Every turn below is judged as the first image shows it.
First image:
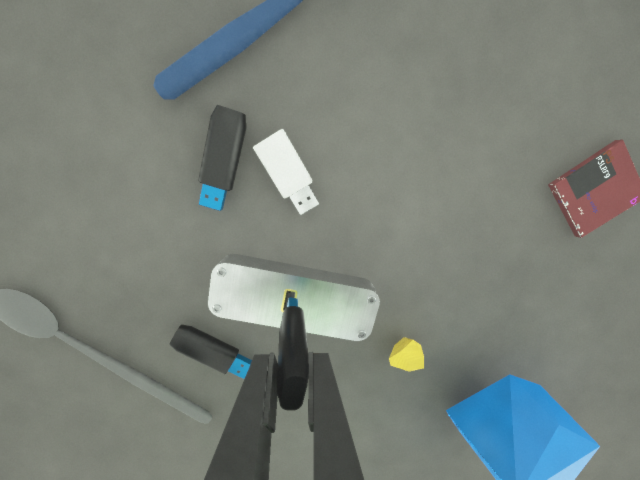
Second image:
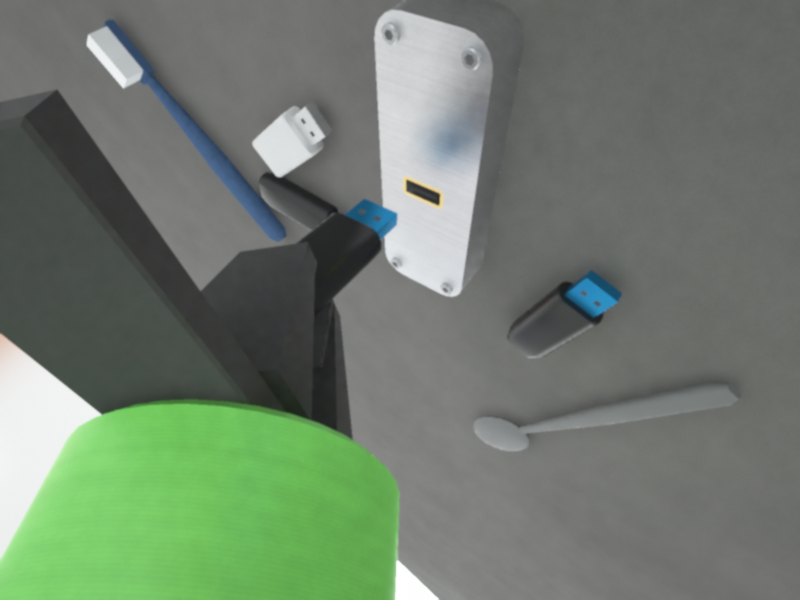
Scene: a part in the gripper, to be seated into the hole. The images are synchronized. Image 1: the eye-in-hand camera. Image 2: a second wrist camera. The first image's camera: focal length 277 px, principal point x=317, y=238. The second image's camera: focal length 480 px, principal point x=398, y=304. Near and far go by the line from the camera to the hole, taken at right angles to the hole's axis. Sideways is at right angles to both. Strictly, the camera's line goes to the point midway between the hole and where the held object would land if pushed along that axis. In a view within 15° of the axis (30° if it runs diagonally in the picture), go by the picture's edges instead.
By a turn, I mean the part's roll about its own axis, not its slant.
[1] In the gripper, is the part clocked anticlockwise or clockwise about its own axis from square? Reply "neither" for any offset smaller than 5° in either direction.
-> clockwise

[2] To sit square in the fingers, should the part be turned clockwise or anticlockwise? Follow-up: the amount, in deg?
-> anticlockwise, 13°
